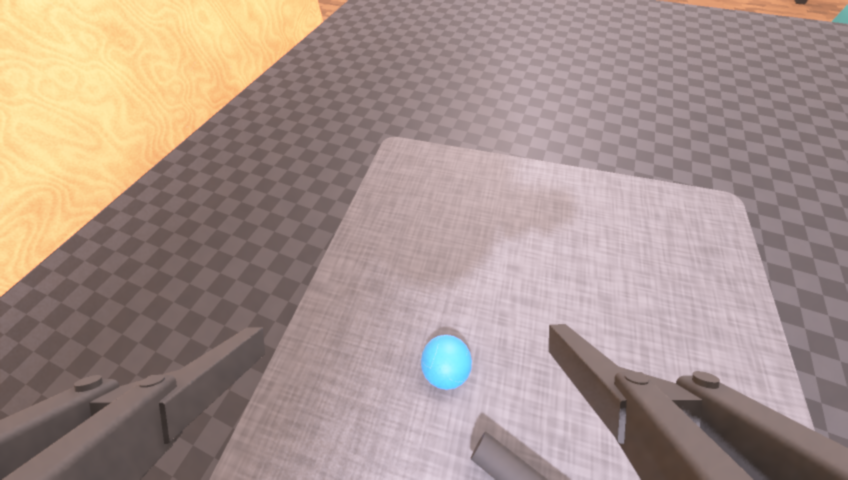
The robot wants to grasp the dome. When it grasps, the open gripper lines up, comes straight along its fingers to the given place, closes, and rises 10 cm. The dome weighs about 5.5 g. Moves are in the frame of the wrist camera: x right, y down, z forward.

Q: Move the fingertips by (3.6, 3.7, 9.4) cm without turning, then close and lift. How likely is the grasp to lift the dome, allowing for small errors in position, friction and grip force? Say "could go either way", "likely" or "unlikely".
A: likely
